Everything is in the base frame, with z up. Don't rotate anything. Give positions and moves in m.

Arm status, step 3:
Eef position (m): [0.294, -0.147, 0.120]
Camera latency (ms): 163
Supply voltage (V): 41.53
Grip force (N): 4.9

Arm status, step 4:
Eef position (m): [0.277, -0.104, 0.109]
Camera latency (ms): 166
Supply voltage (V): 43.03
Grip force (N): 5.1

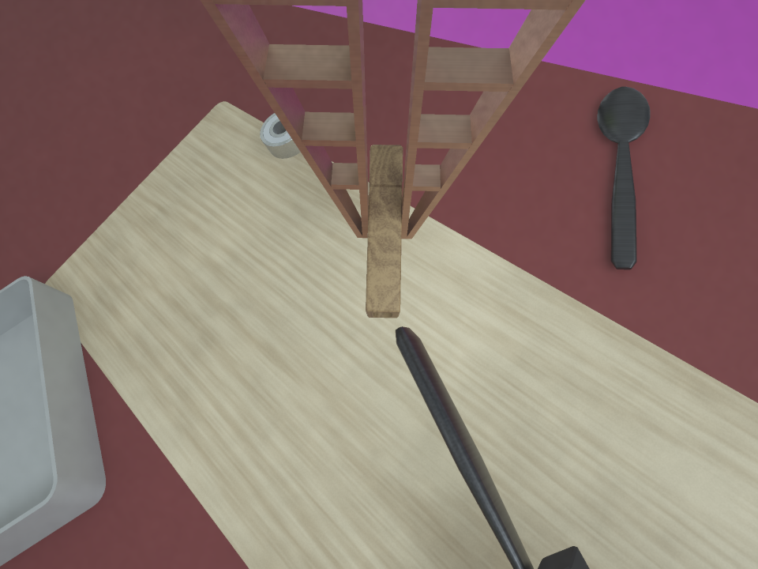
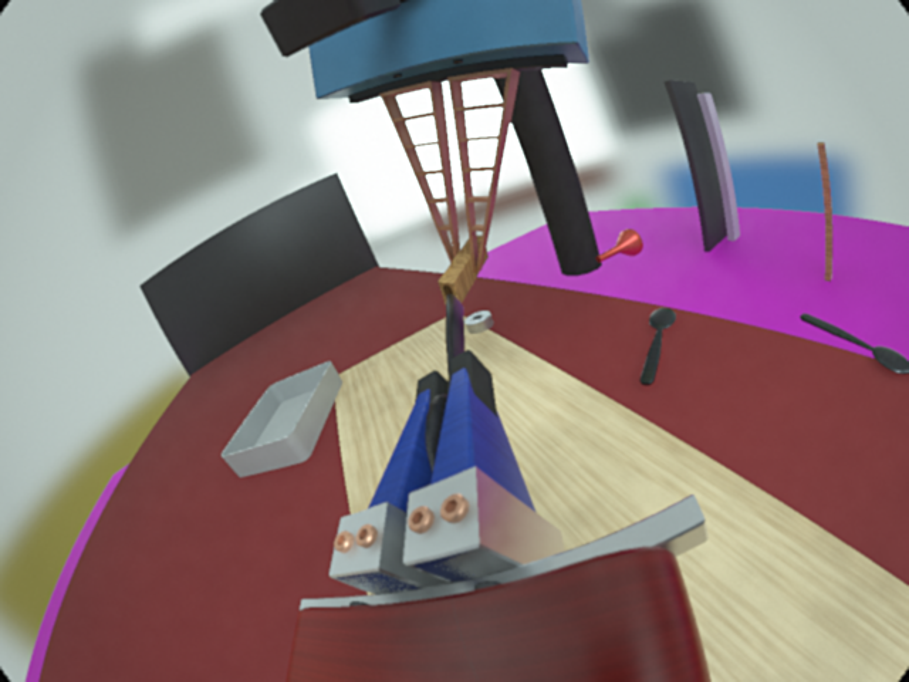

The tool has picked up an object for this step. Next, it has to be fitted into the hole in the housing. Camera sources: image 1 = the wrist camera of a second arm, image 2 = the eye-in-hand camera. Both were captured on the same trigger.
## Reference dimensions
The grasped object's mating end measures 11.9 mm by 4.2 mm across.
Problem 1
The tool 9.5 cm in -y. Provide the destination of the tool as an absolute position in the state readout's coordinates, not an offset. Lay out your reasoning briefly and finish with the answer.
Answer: Now at [0.277, -0.104, 0.109]
Move by [0.000, -0.095, 0.000]
x: 0.277 + 0.000 = 0.277
y: -0.104 - 0.095 = -0.199
z: 0.109 + 0.000 = 0.109
Final answer: [0.277, -0.199, 0.109]
